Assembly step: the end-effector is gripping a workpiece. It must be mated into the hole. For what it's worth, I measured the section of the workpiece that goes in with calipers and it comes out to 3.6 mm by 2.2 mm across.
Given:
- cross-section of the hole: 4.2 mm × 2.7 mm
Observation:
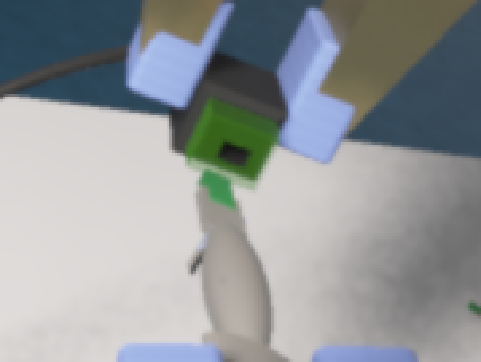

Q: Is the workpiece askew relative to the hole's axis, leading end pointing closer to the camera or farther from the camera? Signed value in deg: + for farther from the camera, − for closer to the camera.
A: -1
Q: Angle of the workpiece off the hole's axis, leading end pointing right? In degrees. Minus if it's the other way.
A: -2
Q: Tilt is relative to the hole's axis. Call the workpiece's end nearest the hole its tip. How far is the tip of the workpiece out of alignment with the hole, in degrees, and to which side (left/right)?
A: 2 degrees, left
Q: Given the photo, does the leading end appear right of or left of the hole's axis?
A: Left
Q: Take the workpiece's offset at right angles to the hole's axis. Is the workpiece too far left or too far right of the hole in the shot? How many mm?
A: Left, 3 mm
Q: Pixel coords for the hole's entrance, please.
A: (233, 154)
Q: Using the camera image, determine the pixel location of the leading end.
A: (213, 179)
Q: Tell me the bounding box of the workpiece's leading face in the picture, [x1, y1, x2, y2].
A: [197, 167, 229, 191]
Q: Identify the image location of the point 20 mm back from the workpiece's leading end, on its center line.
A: (229, 260)
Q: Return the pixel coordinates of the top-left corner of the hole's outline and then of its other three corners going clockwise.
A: (224, 140), (252, 151), (243, 168), (215, 157)
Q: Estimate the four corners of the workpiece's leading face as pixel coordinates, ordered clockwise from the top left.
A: (205, 167), (229, 178), (221, 191), (197, 181)
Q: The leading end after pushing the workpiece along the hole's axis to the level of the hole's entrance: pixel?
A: (210, 157)
